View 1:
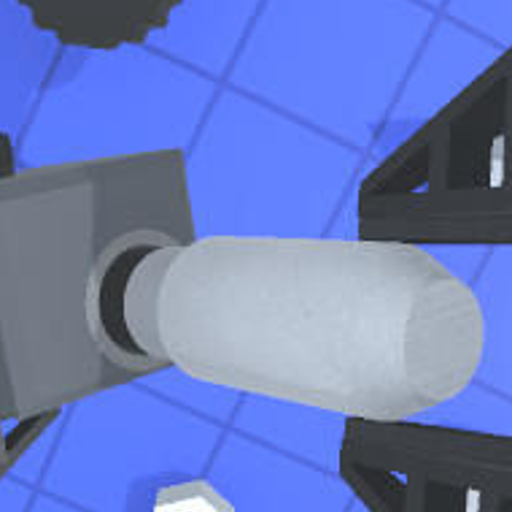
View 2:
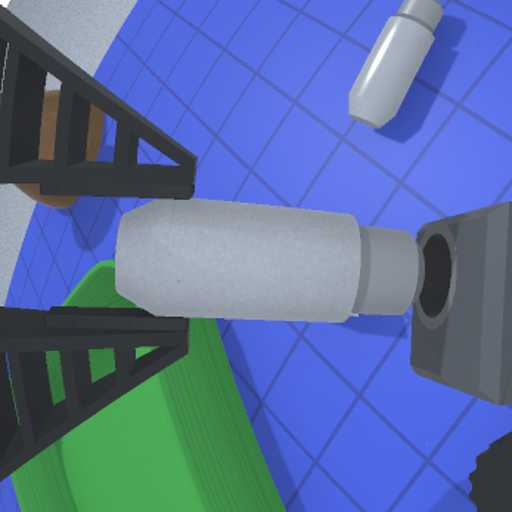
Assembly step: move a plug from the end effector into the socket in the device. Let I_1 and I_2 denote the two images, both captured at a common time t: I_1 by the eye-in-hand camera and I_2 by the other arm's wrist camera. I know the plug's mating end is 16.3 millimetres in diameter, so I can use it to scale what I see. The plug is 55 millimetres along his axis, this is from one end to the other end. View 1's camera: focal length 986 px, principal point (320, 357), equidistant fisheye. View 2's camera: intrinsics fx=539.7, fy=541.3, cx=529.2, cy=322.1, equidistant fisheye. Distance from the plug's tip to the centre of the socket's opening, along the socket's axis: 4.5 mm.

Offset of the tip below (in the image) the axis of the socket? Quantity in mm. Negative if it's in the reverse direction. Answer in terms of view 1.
0.0
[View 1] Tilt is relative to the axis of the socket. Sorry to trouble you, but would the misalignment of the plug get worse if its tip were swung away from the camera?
Yes
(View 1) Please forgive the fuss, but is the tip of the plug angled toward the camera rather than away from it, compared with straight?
No
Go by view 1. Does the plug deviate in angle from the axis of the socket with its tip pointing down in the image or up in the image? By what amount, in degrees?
1 deg up
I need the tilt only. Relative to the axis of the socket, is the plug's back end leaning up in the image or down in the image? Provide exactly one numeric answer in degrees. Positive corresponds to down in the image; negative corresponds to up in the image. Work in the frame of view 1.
1
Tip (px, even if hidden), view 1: (162, 301)
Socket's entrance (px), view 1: (145, 300)
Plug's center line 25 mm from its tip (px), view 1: (268, 315)
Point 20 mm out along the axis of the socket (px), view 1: (228, 307)
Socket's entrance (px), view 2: (433, 275)
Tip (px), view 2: (412, 273)
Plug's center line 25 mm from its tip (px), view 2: (285, 264)
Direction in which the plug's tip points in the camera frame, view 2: [0.80, 0.03, 0.60]
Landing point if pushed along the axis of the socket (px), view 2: (433, 275)
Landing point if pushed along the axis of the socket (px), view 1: (145, 300)
